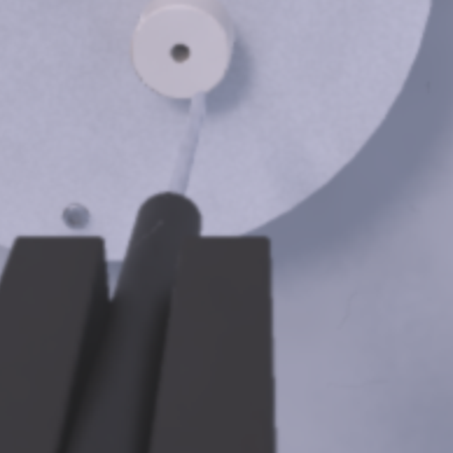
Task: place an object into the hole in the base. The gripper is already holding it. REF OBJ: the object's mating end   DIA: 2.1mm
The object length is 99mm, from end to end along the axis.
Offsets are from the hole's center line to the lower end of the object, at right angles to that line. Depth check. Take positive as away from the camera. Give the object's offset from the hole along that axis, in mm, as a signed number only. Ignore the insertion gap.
-1.9
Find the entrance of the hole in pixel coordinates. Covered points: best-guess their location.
x=180, y=53
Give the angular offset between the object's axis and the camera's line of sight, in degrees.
23°
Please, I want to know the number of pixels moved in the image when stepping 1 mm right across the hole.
6.9
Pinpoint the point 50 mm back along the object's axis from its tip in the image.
x=157, y=269
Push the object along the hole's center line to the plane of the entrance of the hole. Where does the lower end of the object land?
x=212, y=49
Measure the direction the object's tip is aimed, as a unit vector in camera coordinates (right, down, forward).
[0.01, -0.34, 0.94]
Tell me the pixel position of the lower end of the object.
x=202, y=90
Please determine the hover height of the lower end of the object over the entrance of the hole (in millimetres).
16.7 mm
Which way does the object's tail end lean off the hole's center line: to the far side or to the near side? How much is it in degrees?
far side, 1°
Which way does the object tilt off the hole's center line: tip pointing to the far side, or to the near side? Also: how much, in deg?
near side, 1°
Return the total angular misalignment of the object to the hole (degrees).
1°
